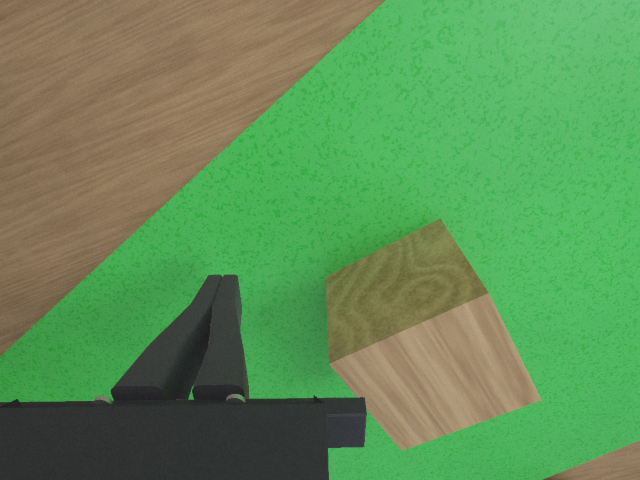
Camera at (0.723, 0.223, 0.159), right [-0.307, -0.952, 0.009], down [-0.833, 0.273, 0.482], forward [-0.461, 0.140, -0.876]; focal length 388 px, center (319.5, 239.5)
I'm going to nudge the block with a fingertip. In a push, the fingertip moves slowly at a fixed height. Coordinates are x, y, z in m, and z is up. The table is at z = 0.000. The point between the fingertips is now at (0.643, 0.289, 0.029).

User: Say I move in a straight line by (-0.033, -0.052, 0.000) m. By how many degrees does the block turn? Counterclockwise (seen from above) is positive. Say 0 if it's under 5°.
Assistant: 0

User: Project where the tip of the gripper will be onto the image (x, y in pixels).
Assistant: (366, 321)

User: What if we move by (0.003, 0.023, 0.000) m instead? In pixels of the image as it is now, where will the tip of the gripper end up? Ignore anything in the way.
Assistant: (172, 301)
